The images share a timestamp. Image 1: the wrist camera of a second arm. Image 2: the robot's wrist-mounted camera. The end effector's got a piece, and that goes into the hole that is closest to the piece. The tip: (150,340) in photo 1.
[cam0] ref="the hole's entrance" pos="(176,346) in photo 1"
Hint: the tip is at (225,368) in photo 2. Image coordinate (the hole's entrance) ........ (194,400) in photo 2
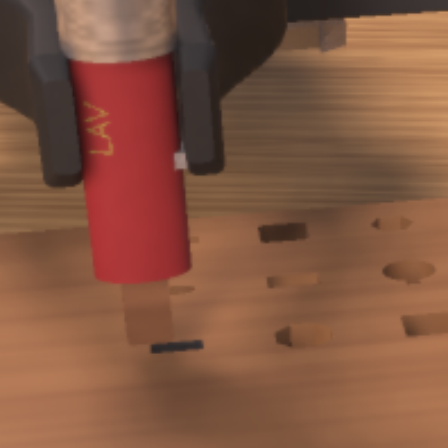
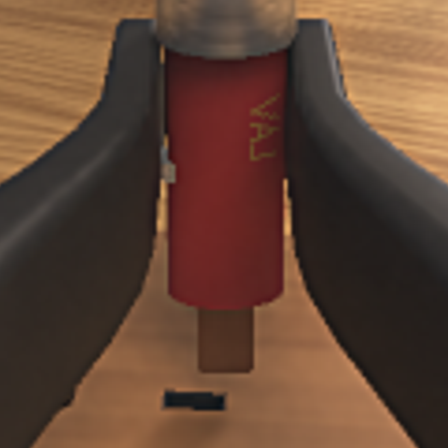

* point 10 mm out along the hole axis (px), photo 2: (194,309)
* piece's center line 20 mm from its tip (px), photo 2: (225,177)
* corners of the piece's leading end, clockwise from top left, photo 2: (201,364), (249,363), (250,373), (201,374)
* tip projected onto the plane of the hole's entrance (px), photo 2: (225,387)
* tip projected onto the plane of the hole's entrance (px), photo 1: (152,357)
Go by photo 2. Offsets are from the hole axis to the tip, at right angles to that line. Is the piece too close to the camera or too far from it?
Too far
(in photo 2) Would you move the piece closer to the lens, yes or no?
Yes
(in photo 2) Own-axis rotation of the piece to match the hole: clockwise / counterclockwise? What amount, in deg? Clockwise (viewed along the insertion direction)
5° clockwise
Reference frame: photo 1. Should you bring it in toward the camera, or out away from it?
Out away from it
